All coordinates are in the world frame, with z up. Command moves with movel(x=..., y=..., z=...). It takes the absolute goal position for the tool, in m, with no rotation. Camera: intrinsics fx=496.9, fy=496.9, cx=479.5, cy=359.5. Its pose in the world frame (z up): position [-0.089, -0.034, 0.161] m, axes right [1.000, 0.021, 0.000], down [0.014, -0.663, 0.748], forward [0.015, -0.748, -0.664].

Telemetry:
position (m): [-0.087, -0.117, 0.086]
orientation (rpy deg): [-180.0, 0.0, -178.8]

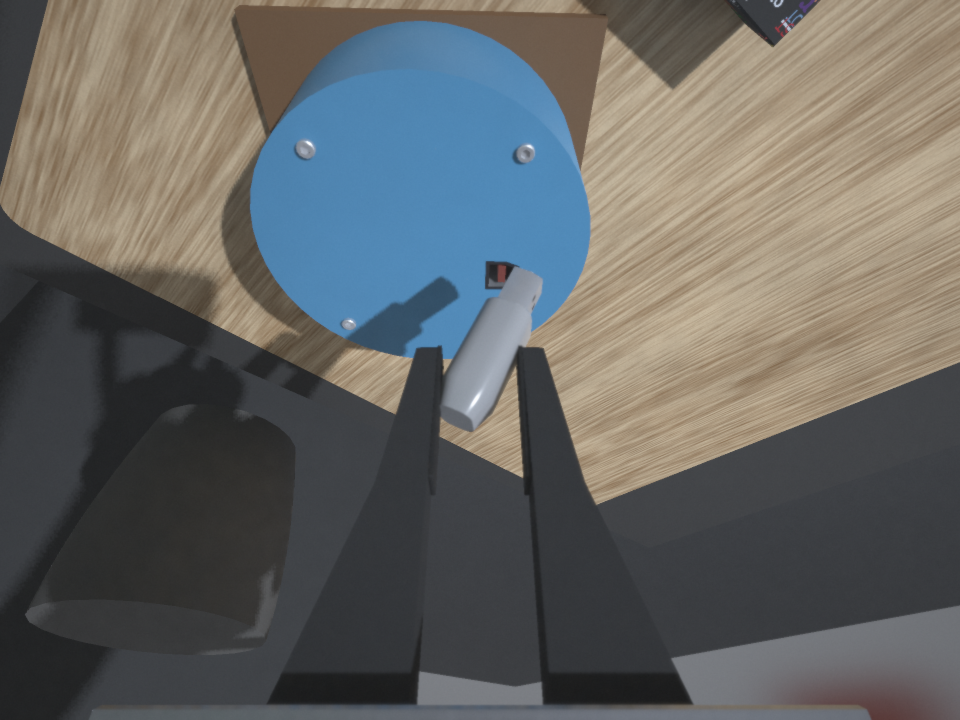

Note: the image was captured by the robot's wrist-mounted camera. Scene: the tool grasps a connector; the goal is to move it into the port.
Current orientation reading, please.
[-180.0, 0.0, -178.8]
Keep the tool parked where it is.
movel(x=-0.087, y=-0.117, z=0.086)
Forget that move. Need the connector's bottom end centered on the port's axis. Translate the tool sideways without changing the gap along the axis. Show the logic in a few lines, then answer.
Now at [-0.087, -0.117, 0.086]
Move by [-0.005, -0.019, 0.000]
x: -0.087 - 0.005 = -0.092
y: -0.117 - 0.019 = -0.136
z: 0.086 + 0.000 = 0.086
Answer: movel(x=-0.092, y=-0.136, z=0.086)
